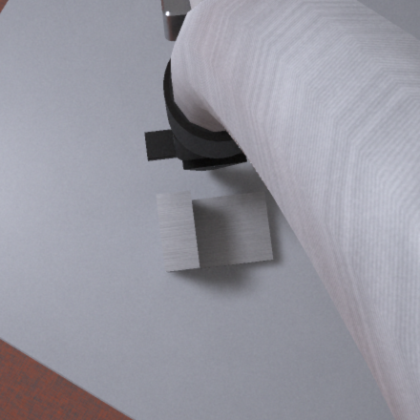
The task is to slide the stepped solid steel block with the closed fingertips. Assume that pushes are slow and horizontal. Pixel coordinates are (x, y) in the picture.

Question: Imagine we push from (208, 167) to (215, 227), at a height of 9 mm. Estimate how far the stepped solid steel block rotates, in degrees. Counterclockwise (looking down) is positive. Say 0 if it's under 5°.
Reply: -17
